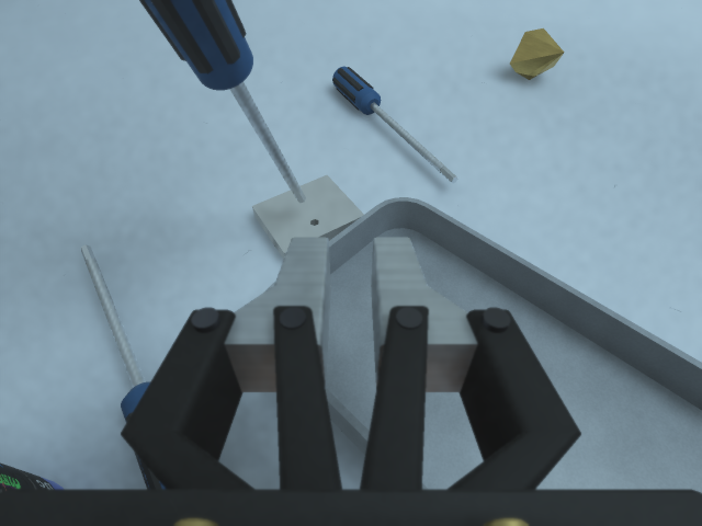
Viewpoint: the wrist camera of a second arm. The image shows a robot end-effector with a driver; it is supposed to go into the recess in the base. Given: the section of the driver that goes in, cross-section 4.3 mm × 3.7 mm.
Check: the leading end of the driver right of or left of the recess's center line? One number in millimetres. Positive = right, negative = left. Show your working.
Bottom at [301, 199], recess at [314, 222]
Gap along the axis ≈ 11.7 mm
Pushed straight in, it lands at [304, 217]
Its miss has a component of 9.0 px left
Scale that way ≈ 2.11 px/mm
Offset = 9.0 / 2.11 = 4.3 mm
Answer: -4.3
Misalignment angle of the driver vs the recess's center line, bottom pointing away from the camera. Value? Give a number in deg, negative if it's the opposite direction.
24
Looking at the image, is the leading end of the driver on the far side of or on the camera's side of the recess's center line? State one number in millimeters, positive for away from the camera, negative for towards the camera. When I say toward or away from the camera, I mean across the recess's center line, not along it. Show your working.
Bottom at [301, 199], recess at [314, 222]
Gap along the axis ≈ 11.7 mm
Pushed straight in, it lands at [304, 217]
Its miss has a component of 6.3 px away from the camera
Scale that way ≈ 1.48 px/mm
Offset = 6.3 / 1.48 = 4.3 mm
Answer: 4.3
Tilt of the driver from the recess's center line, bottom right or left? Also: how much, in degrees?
right, 8°
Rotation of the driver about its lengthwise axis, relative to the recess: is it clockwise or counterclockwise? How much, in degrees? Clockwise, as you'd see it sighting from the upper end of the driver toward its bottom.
Unclear from this view: probably between 41° clockwise and 1° clockwise. A closer look or another angle would help.
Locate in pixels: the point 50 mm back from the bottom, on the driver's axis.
[268, 141]
